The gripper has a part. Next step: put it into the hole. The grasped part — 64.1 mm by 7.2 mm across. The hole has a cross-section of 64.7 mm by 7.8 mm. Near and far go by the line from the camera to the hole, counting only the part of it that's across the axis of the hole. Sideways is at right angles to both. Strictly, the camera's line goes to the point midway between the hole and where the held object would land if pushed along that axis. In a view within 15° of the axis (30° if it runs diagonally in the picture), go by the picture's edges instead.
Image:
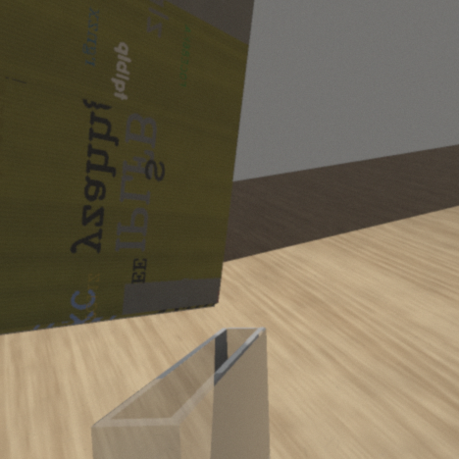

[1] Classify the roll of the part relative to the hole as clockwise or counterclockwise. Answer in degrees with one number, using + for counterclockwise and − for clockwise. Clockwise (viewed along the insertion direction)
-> -28
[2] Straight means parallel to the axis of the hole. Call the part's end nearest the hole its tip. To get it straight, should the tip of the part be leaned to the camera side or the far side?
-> Lean it 5° to the camera side.
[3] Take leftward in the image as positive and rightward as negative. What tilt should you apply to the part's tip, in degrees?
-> -8°
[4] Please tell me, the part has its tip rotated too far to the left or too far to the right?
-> Too far to the left.
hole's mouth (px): (207, 359)
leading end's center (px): (84, 319)
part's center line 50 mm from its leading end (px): (107, 42)
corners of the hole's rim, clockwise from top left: (109, 419), (226, 328), (258, 328), (170, 417)
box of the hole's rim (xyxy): [109, 328, 258, 419]
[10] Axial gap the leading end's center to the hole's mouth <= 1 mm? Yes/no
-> no
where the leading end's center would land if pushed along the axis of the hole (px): (87, 361)
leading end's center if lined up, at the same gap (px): (205, 318)
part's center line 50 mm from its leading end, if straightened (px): (65, 40)
